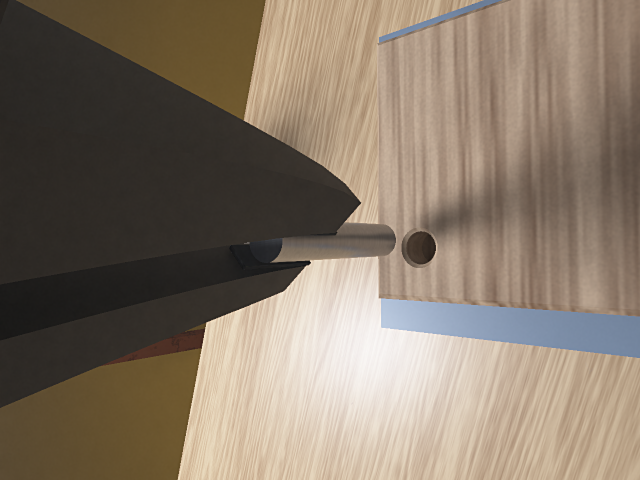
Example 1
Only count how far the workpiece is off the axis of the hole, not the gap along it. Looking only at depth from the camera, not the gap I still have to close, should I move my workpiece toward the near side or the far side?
Toward the near side.

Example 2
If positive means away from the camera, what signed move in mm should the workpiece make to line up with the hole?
-4.8 mm

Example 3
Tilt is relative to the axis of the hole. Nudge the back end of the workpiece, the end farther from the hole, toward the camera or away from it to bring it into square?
Away from it

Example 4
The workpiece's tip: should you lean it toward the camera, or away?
toward

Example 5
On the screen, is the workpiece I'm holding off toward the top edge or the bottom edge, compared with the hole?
top

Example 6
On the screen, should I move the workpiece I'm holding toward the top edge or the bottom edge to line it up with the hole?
bottom
